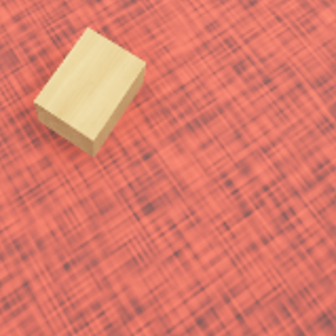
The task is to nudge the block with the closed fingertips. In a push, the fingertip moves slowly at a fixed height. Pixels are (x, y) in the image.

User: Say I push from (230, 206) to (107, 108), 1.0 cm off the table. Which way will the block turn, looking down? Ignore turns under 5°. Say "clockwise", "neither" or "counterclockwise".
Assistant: neither
